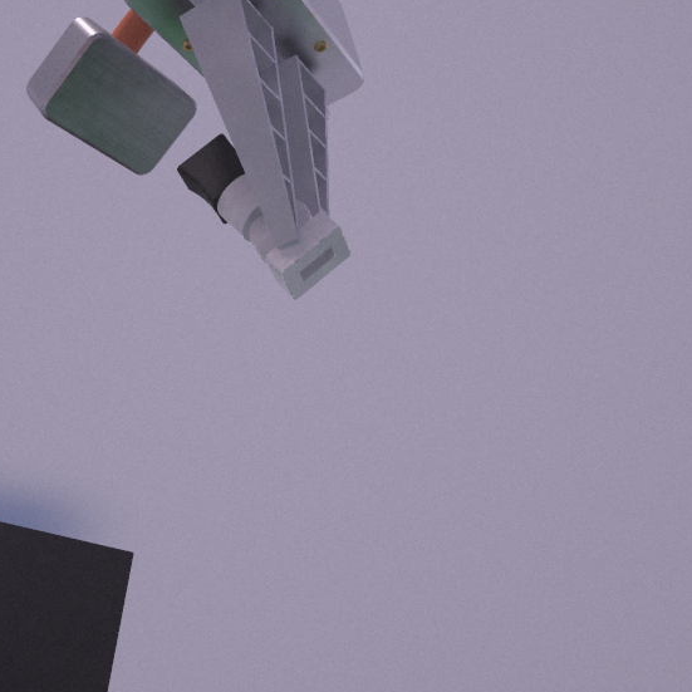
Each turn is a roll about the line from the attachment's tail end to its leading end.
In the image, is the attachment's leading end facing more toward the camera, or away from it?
Toward
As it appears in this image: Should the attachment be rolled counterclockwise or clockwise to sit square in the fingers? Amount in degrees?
Counterclockwise, 16.4°
